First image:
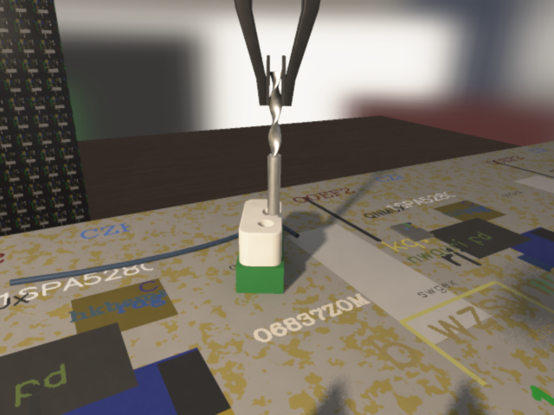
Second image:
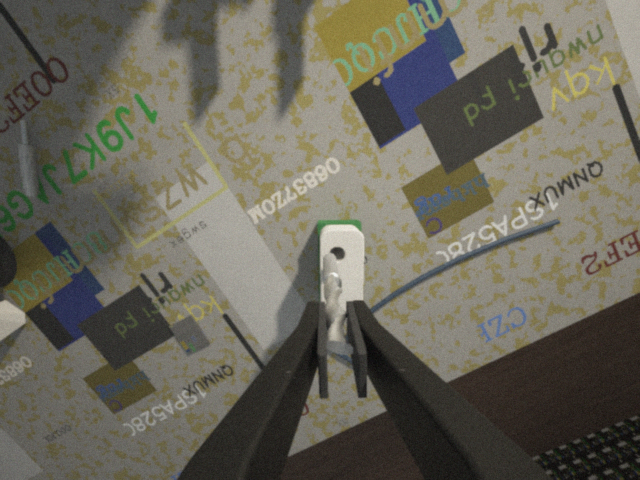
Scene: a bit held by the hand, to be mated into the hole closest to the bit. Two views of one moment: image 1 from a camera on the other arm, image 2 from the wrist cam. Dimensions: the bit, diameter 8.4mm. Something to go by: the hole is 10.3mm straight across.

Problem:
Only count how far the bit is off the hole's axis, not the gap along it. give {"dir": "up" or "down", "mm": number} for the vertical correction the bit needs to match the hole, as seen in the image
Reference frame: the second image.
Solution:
{"dir": "up", "mm": 1.4}
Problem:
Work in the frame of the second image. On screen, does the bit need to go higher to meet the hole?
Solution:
Yes
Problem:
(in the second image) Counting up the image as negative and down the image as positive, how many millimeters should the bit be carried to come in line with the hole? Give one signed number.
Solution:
-1.4 mm
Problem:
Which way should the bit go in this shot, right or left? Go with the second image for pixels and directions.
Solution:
It should go right.
